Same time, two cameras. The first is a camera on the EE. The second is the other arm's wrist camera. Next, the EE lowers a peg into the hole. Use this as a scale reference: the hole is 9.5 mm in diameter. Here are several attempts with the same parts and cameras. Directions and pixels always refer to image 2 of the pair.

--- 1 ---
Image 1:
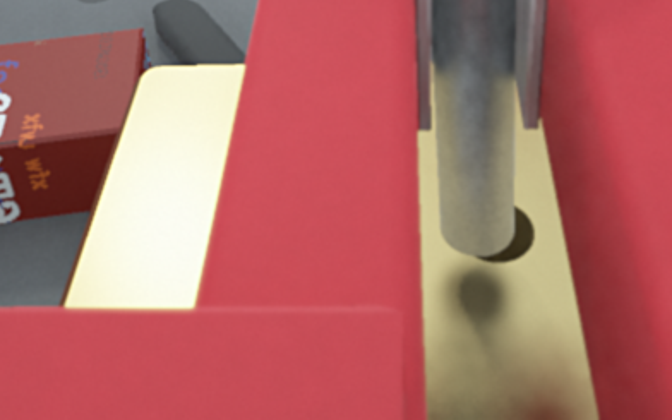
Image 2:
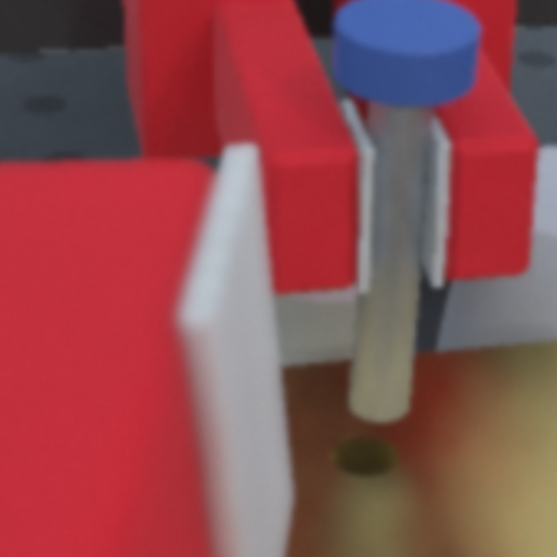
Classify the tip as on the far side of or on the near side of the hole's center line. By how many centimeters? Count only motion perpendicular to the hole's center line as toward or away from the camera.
0.47 cm to the far side
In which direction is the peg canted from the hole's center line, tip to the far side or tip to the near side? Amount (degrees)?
1° to the far side
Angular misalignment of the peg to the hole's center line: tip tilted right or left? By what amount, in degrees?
2° left
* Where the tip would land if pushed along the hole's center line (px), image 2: (377, 437)
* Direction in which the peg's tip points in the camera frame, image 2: [-0.08, 0.87, 0.49]

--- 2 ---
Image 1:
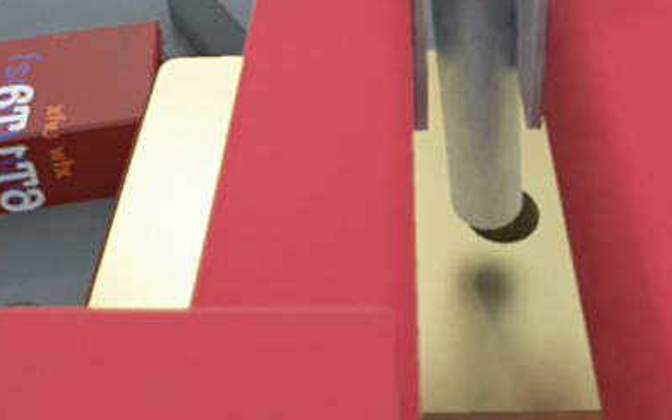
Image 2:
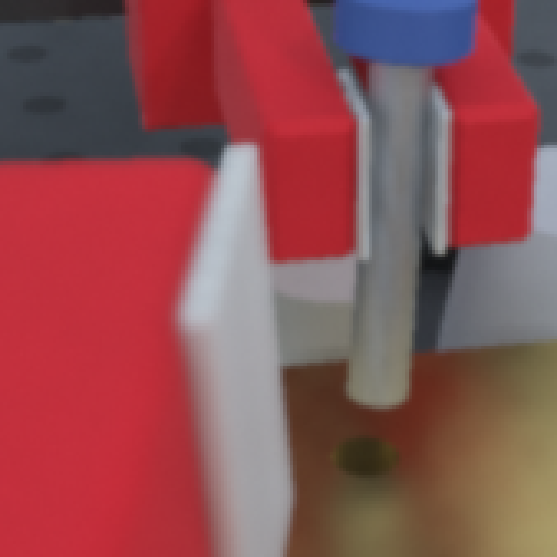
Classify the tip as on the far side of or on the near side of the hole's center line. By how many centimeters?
0.46 cm to the far side
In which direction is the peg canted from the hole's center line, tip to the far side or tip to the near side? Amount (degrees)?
6° to the near side
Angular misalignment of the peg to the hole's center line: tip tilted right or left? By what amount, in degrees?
2° left
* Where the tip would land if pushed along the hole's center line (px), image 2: (376, 437)
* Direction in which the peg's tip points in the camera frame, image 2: [-0.08, 0.92, 0.38]

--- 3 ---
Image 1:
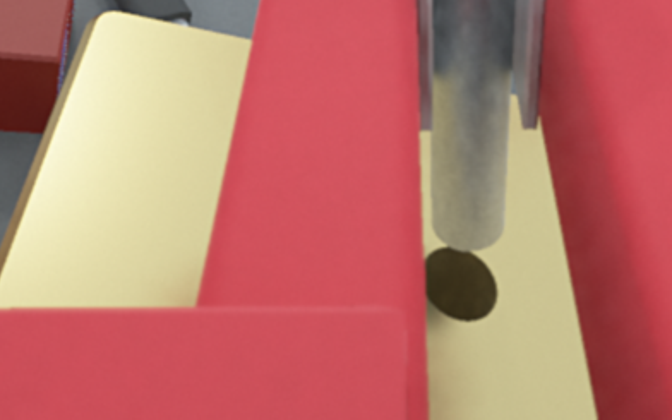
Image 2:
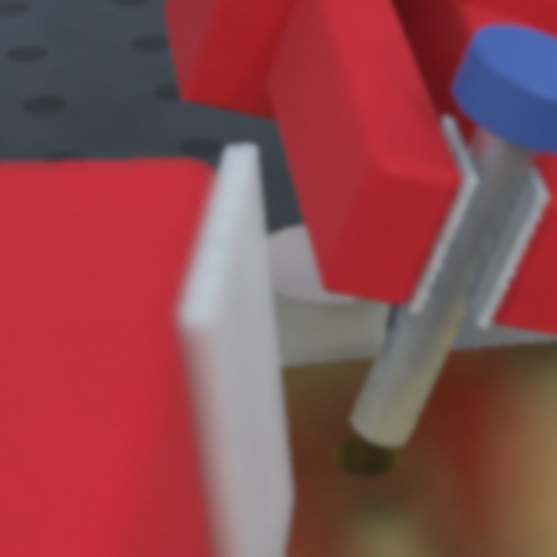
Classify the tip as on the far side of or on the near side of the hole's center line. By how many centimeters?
0.29 cm to the near side
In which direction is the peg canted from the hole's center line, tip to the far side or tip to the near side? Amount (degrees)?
2° to the far side
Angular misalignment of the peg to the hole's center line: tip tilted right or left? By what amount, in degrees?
18° left
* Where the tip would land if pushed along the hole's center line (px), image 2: (378, 468)
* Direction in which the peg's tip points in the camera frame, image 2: [-0.36, 0.81, 0.47]

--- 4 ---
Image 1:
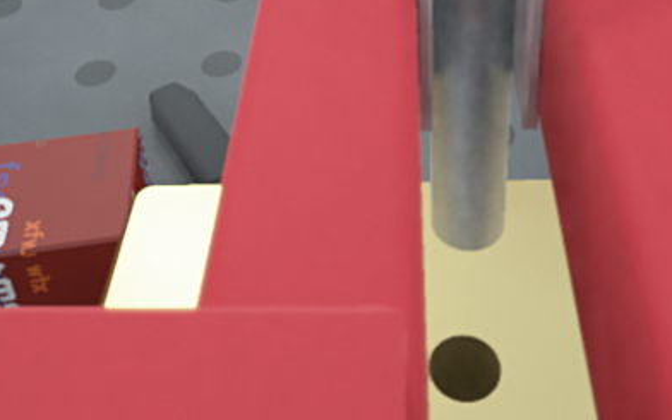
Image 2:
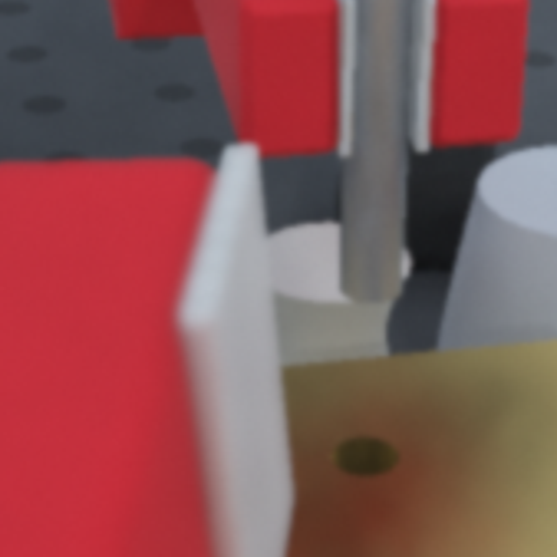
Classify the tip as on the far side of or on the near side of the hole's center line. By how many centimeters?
0.00 cm
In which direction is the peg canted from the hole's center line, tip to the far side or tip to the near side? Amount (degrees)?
0°
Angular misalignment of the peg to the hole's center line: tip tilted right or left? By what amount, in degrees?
0°
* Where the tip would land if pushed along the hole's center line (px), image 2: (365, 456)
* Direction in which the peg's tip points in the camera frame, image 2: [-0.04, 0.88, 0.48]

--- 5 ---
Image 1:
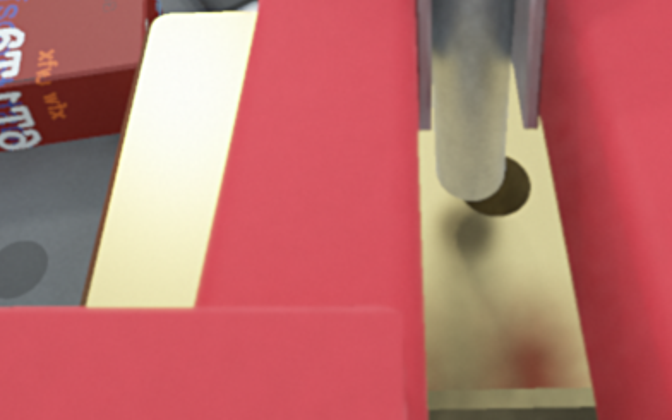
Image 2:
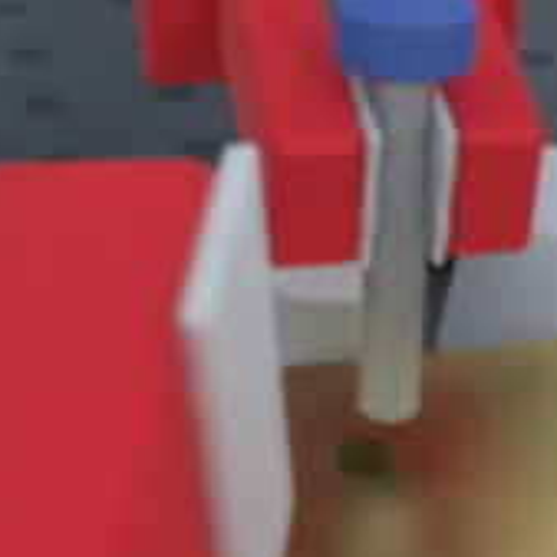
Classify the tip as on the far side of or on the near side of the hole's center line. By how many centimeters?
0.28 cm to the far side
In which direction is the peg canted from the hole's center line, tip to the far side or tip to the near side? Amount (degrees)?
5° to the near side
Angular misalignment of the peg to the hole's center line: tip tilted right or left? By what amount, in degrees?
1° left
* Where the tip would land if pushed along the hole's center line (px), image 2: (386, 445)
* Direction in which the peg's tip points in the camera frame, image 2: [-0.05, 0.91, 0.40]

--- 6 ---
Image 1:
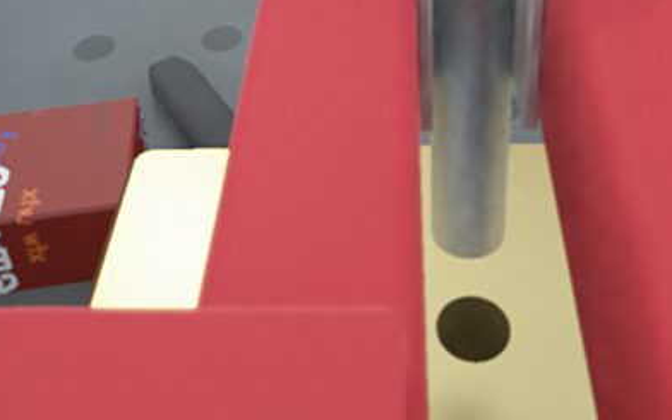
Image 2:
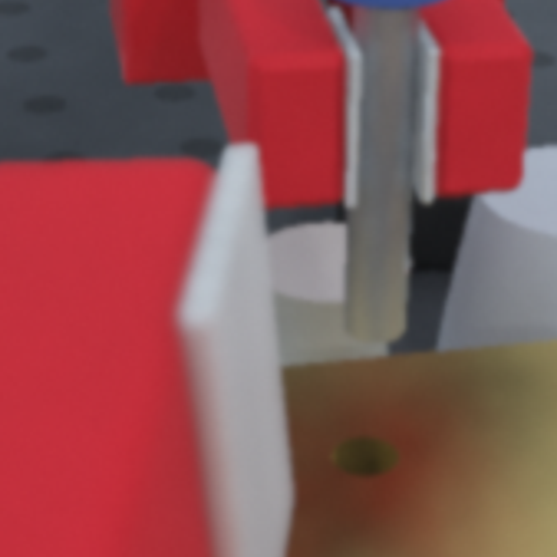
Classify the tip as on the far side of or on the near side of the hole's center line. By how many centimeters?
0.20 cm to the far side
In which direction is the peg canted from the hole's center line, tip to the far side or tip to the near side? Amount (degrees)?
2° to the far side
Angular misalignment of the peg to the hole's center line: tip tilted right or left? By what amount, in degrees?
0°
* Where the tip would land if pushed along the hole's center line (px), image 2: (370, 448)
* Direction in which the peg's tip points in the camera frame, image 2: [-0.05, 0.86, 0.51]
